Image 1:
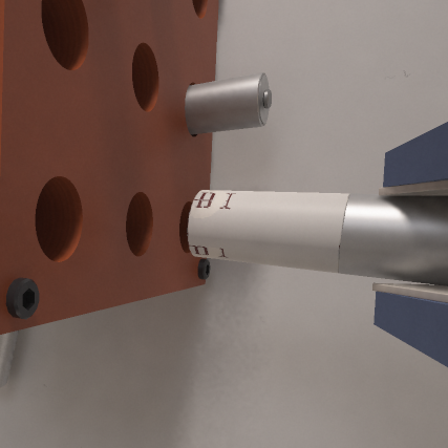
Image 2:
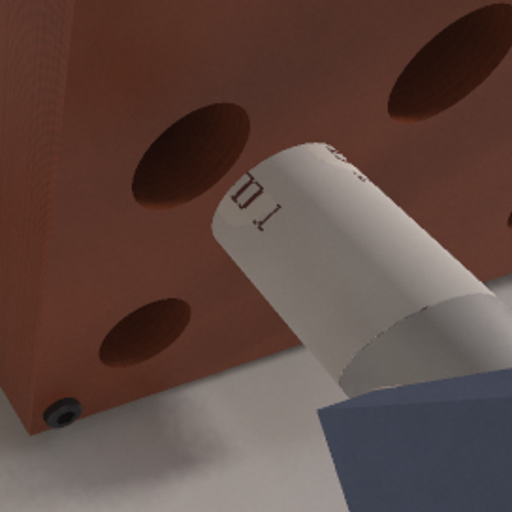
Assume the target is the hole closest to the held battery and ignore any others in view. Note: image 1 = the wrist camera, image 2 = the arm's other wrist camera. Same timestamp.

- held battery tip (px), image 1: (198,223)
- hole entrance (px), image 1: (140,224)
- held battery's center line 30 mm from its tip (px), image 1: (379,236)
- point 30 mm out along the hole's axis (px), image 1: (283,226)
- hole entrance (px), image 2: (190,159)
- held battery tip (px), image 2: (273,196)
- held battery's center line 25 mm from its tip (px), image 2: (416,347)
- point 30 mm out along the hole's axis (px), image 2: (343,308)
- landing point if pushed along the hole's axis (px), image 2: (199,128)
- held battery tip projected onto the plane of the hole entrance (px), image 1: (132,222)
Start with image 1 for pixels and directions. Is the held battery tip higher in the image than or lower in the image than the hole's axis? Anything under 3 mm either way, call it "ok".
ok
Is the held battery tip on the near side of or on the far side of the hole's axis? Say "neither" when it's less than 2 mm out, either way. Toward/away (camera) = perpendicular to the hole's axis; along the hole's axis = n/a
near side
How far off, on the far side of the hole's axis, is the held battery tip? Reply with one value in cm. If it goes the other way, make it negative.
-0.5
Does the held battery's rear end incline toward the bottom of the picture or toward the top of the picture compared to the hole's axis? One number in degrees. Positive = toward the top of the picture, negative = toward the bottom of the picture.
-4
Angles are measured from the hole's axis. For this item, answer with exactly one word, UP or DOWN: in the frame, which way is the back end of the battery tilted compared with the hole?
DOWN
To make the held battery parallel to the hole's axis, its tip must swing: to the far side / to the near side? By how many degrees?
0°
